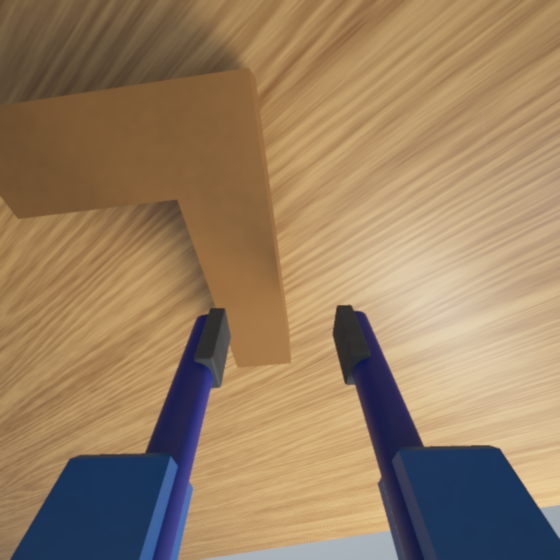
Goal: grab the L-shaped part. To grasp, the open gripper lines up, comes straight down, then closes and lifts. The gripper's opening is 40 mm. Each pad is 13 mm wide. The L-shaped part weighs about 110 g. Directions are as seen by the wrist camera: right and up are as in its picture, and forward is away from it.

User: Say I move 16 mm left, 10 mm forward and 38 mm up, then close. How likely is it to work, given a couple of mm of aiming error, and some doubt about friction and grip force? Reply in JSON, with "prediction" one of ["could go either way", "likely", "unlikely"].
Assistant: {"prediction": "likely"}

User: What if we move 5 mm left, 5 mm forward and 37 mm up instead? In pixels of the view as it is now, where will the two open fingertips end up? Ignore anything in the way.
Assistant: (218, 226) and (318, 224)

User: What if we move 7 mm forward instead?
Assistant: (232, 319) and (330, 317)
